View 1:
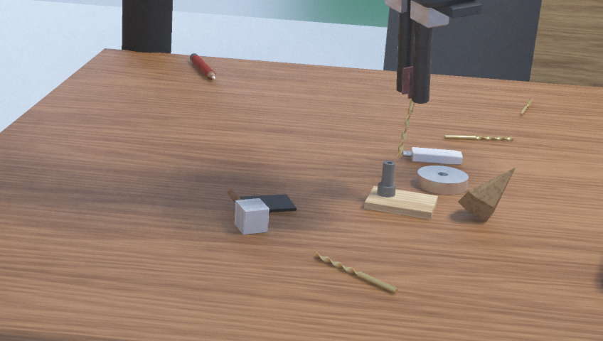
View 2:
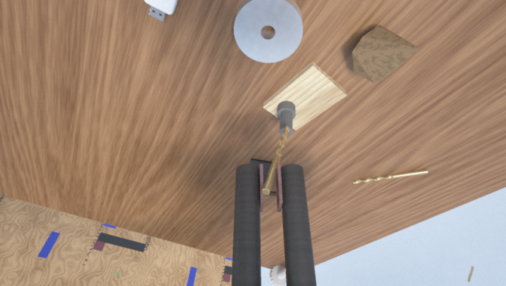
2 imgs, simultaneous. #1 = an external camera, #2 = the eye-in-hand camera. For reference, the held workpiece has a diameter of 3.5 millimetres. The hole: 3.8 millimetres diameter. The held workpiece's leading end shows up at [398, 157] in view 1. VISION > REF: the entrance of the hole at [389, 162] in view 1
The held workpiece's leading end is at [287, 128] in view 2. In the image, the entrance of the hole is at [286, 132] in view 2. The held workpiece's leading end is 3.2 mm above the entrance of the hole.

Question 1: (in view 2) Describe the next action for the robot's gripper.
Tilt the held workpiece's tail end 9° to the right and 17° away from the viewer, pivoting on its leading end. Move the held workpiece 0.9 mm to the left and 6.4 mm away from the viewer. Then push it straight in.
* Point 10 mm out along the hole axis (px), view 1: [390, 148]
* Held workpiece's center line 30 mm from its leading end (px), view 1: [409, 113]
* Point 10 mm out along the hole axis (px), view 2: [285, 144]
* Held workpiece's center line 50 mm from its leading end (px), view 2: [270, 179]
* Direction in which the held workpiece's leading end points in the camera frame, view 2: [0.26, -0.50, 0.83]
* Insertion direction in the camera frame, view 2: [0.08, -0.74, 0.66]
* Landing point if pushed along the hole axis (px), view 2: [287, 124]
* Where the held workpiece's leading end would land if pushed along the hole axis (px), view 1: [398, 162]
